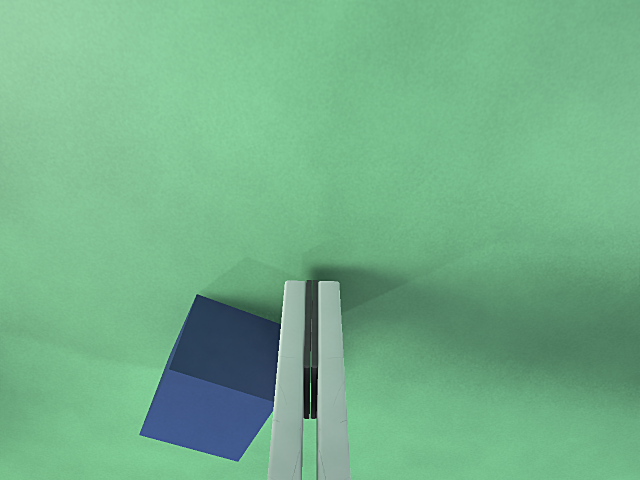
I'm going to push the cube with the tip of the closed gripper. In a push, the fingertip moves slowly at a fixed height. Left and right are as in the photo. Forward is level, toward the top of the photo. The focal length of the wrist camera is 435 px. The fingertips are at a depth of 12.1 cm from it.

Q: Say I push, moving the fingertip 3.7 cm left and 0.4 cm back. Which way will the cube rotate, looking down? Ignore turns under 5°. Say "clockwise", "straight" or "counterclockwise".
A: counterclockwise
